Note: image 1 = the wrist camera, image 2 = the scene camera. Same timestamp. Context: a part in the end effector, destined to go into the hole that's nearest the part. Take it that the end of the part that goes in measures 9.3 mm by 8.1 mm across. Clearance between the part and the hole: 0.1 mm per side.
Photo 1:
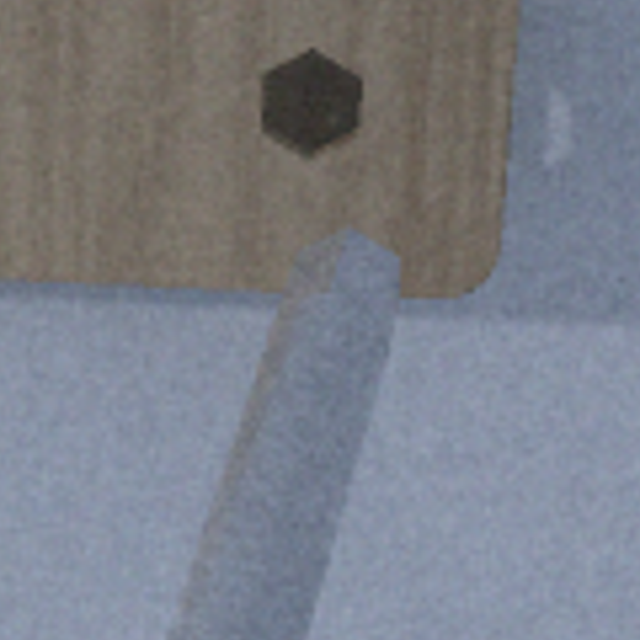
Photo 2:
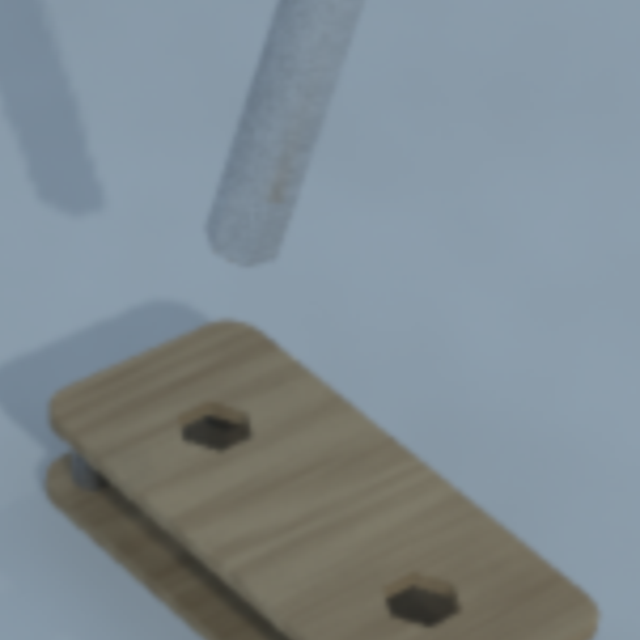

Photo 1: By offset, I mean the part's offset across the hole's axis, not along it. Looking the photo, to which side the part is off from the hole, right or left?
Right

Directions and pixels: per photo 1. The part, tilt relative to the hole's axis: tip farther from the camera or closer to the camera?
closer

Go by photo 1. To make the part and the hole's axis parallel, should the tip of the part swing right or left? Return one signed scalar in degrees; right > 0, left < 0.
-5

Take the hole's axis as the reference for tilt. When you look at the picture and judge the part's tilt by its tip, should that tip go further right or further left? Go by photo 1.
The tip should go further left.

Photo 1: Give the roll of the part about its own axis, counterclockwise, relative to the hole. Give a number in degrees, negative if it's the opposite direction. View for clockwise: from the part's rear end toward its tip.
+1

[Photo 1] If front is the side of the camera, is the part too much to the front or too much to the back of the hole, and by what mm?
Too much to the back, 5.3 mm.

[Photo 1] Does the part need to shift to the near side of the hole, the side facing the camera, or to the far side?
near
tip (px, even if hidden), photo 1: [350, 275]
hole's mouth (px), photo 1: [311, 105]
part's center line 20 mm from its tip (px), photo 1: [304, 422]
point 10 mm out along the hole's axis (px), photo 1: [303, 148]
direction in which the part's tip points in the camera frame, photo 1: [0.22, -0.71, 0.67]
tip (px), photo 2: [239, 246]
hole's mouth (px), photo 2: [215, 426]
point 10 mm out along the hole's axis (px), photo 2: [219, 360]
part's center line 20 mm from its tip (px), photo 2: [285, 108]
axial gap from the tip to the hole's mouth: 21.4 mm
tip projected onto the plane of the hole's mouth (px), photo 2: [229, 388]
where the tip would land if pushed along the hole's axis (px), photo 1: [363, 177]

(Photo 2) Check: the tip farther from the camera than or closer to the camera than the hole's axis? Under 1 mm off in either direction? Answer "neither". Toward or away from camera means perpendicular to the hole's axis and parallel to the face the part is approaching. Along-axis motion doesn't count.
farther

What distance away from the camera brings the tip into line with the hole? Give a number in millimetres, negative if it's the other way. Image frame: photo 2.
-7.4
